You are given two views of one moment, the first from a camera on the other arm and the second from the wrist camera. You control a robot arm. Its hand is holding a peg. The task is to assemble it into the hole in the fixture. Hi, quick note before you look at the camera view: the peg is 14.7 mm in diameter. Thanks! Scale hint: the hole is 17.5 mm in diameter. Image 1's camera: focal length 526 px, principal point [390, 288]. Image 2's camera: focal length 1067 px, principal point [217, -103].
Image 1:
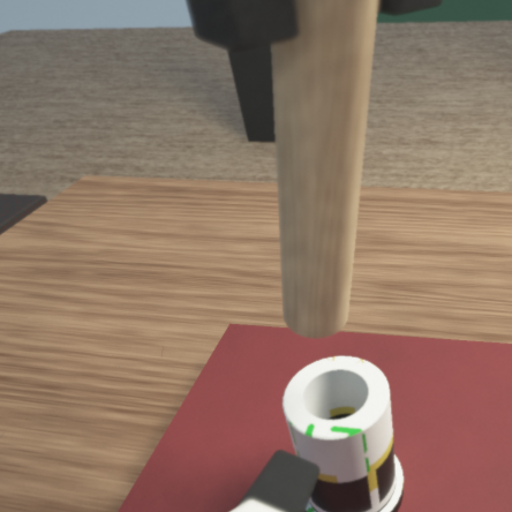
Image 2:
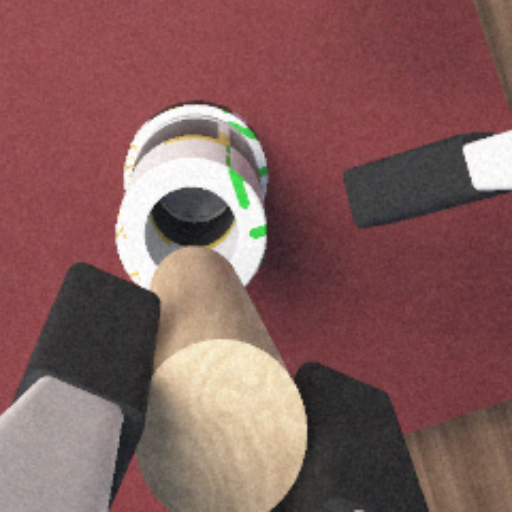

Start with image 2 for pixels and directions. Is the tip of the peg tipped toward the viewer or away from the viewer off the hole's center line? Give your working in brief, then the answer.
If it were straight, the peg would be seen about 20° from end-on
It's seen about 8° from end-on
Its tail end leans 20 - 8 = 12° toward the viewer, so its tip points away from the viewer
Final answer: Away

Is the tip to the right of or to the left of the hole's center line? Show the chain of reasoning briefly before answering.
Tip at [195, 294], hole at [191, 233]
Gap along the axis ≈ 28.7 mm
Pushed straight in, it lands at [198, 237]
Its miss has a component of 7.3 px to the right
Scale that way ≈ 5.41 px/mm
Offset = 7.3 / 5.41 = 1.3 mm
Final answer: Right
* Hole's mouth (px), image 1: [335, 393]
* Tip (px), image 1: [315, 312]
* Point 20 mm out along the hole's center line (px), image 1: [326, 337]
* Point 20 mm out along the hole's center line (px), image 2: [188, 271]
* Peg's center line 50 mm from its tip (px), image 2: [207, 359]
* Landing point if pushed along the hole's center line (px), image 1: [331, 396]

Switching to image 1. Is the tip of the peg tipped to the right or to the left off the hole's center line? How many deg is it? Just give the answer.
Left, 8 degrees
